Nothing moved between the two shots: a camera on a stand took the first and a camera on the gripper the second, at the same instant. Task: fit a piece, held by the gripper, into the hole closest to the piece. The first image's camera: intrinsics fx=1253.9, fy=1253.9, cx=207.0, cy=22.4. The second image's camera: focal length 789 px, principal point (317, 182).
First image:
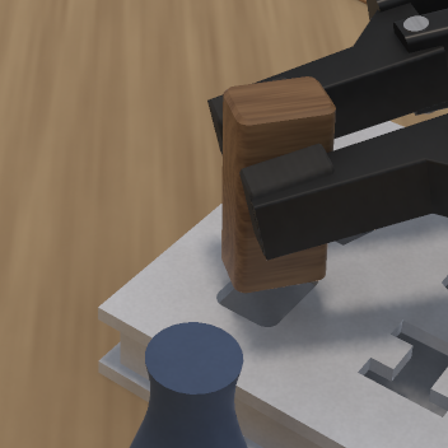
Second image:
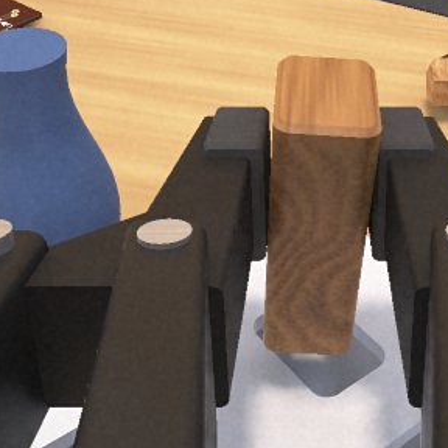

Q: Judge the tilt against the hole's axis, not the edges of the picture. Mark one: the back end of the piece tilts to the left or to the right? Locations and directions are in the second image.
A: right
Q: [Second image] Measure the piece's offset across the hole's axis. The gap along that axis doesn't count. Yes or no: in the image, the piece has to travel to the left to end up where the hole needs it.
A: No
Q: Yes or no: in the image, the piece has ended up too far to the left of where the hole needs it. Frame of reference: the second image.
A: Yes
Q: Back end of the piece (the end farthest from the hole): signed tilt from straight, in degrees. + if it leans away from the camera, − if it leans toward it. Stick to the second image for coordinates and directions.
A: 1.7°
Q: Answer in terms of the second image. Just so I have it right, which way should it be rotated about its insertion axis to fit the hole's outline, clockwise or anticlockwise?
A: Anticlockwise
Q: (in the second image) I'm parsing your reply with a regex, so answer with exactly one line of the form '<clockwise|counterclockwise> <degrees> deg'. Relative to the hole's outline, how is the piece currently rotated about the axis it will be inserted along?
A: clockwise 39.5 deg
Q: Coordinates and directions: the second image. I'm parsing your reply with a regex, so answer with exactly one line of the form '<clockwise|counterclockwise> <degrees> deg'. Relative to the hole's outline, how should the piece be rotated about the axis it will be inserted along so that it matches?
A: counterclockwise 39.5 deg
